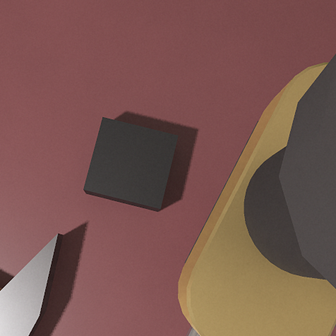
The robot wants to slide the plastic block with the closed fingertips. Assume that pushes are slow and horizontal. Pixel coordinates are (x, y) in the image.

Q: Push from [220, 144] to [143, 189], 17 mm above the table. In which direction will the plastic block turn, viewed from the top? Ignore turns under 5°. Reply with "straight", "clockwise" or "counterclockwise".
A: clockwise
